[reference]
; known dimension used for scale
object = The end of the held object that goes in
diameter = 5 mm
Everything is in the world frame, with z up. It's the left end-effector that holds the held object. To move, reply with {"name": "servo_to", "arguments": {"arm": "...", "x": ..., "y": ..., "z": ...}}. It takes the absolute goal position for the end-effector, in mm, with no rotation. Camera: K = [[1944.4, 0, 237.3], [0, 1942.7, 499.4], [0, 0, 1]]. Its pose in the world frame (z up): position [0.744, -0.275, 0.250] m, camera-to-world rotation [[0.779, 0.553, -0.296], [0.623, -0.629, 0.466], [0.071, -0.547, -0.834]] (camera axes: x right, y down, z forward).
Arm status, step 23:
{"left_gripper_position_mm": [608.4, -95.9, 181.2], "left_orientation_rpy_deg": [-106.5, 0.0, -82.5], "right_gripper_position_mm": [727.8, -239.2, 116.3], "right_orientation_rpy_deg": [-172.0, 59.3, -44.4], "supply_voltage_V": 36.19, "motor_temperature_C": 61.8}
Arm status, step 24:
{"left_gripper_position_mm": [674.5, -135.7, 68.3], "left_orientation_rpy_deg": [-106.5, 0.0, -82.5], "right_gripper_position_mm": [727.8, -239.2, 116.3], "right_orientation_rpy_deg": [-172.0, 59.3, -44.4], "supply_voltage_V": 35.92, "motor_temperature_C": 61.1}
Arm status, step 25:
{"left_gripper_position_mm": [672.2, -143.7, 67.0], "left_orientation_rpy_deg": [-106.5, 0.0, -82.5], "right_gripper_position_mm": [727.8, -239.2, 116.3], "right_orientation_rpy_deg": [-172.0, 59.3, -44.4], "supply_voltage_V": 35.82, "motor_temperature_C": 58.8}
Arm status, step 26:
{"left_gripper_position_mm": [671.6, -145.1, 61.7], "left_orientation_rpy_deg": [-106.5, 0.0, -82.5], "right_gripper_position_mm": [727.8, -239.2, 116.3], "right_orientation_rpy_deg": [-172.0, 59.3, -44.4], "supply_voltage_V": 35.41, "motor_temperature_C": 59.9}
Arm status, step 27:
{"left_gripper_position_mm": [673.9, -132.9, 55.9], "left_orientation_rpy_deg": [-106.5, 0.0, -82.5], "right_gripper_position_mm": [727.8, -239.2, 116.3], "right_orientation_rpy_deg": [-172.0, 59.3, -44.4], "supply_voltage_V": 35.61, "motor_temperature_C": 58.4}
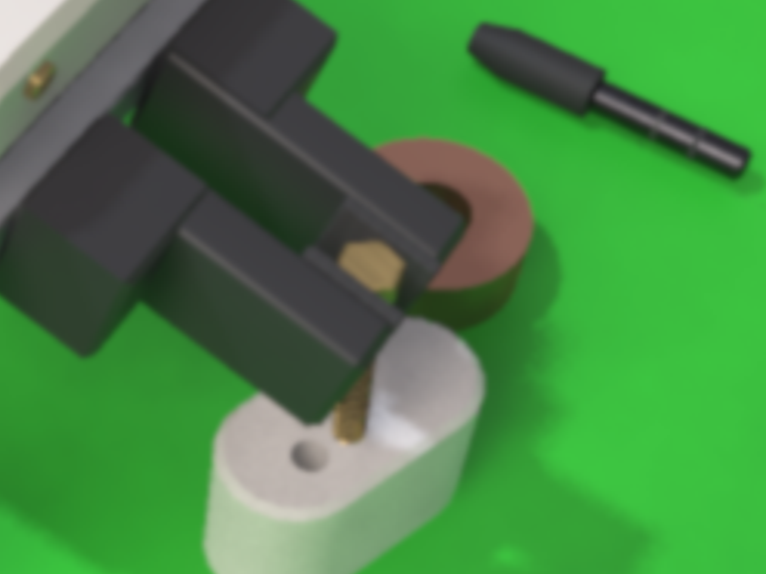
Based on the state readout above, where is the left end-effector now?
[673.9, -132.9, 55.9]
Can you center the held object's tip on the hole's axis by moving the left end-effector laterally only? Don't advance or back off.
{"name": "servo_to", "arguments": {"arm": "left", "x": 670.3, "y": -136.2, "z": 55.9}}
